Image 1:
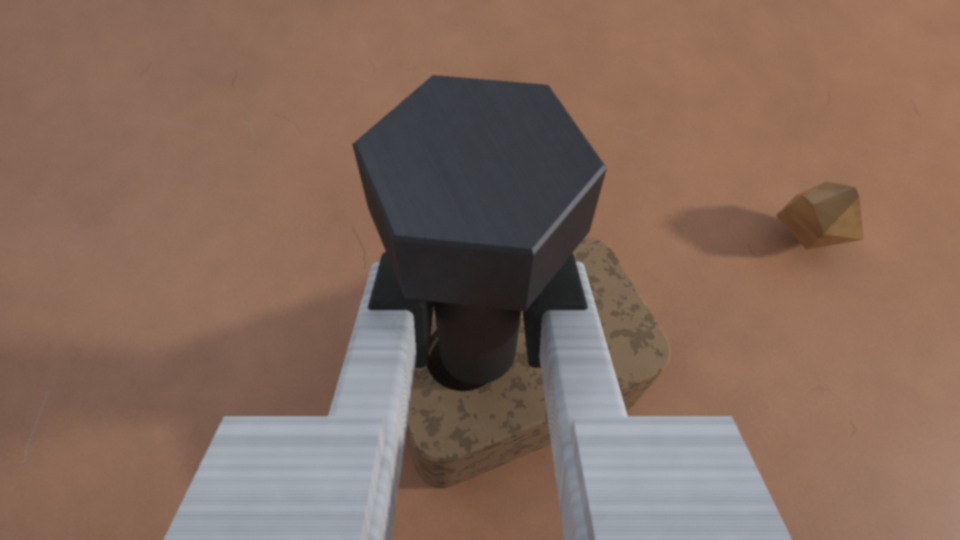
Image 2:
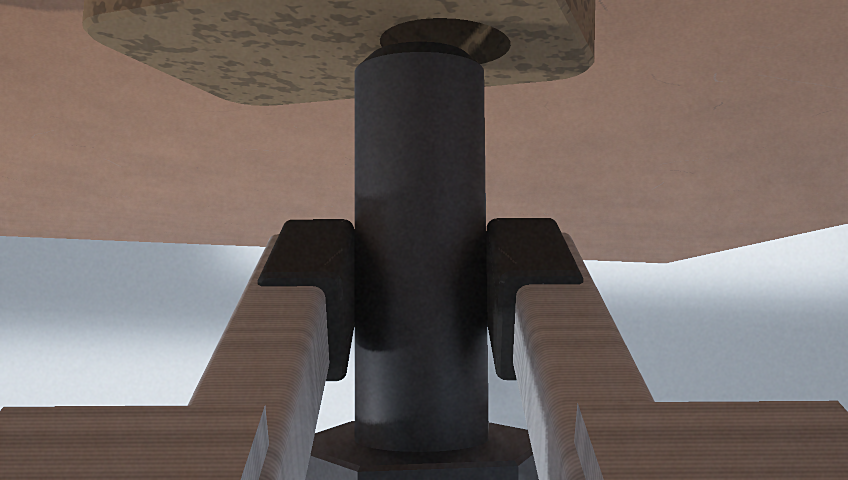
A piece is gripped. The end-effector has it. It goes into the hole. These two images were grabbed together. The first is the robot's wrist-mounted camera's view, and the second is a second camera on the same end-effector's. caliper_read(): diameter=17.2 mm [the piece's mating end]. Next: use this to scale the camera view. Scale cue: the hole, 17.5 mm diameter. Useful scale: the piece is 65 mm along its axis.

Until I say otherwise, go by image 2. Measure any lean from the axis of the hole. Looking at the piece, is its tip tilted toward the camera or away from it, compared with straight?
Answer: toward

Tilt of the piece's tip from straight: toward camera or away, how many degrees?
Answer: Toward, 2°

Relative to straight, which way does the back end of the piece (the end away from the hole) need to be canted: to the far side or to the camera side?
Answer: Camera side

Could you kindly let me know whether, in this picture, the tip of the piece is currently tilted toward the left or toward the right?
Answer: The tip is tilted toward the left.

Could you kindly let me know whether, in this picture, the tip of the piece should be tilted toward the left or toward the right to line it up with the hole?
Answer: The tip should be tilted toward the right.

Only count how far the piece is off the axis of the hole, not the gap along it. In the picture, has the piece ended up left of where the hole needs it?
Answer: Yes

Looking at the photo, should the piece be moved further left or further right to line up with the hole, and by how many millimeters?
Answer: Further right, 3.4 mm
